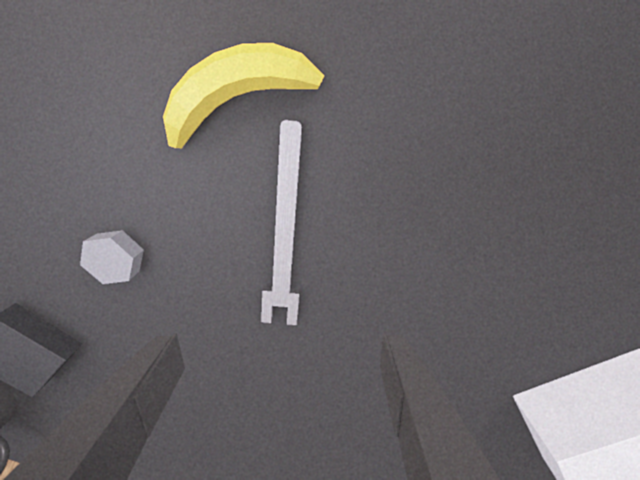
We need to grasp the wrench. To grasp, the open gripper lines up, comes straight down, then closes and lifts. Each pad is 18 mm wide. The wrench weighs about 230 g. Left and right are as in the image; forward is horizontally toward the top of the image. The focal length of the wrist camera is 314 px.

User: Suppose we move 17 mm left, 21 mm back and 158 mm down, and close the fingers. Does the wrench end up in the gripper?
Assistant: Yes.
